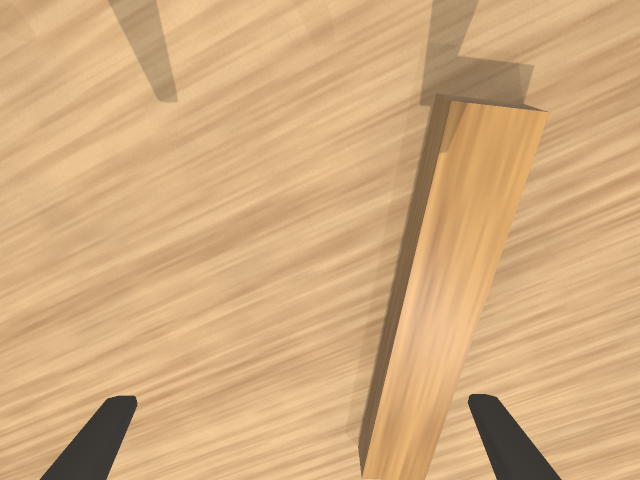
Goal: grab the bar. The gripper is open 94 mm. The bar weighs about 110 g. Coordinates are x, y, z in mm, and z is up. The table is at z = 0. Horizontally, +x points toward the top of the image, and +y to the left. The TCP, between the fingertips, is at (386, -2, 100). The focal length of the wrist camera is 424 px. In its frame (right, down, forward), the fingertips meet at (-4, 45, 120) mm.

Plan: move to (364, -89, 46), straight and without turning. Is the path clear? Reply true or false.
true

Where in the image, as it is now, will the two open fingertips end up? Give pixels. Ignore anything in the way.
(401, 336) and (619, 336)
